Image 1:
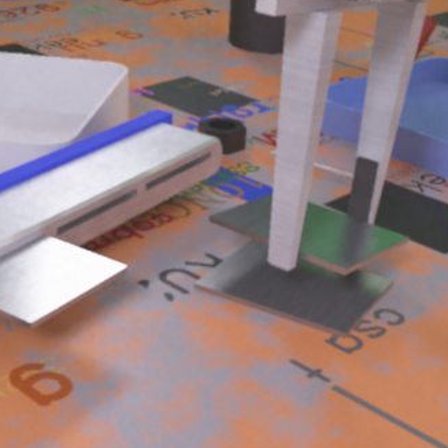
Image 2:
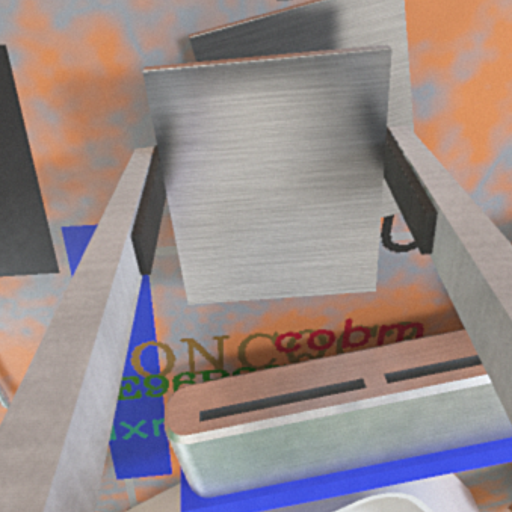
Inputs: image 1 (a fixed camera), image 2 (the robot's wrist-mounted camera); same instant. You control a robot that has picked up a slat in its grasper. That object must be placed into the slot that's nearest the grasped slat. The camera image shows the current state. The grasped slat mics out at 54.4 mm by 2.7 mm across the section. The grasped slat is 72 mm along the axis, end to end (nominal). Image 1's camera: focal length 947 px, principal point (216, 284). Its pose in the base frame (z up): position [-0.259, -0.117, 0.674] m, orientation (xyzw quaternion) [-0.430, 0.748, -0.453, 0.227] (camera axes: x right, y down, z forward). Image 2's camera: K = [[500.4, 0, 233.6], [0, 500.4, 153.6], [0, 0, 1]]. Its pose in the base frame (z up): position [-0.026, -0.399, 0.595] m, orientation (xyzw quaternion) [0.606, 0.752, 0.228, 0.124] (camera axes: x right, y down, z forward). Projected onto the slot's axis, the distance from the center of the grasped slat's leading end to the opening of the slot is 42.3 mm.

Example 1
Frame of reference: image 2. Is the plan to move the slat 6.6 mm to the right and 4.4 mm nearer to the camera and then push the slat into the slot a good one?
Not yet. That move goes the wrong way. Tilt the slat's tail end 5° to the left, pivoting on its leading end. Twist it 5° anticlockwise, as seen from its tail end. Shift the slat 6.6 mm to the left and 4.4 mm nearer to the camera. Then slide it straight in.
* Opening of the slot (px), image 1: (180, 170)
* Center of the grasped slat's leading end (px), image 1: (244, 205)
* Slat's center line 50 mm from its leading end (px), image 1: (334, 239)
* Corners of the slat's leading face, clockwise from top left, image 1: (208, 215), (278, 191), (277, 196), (208, 221)
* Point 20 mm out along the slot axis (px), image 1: (213, 180)
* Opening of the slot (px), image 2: (281, 399)
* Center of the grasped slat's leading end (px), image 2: (280, 294)
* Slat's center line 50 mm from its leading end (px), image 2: (271, 146)
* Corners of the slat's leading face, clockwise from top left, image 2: (189, 297), (373, 284), (375, 291), (188, 304)
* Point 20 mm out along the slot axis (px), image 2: (272, 360)
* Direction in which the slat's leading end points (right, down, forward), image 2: [0.09, 0.86, 0.50]
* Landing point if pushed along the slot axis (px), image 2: (298, 383)
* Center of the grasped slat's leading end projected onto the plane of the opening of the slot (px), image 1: (171, 182)
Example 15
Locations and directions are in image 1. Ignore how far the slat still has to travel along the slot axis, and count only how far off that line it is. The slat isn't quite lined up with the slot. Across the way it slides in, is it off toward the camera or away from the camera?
toward
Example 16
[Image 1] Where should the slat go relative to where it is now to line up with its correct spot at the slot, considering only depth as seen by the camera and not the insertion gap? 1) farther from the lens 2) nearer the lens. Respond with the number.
1
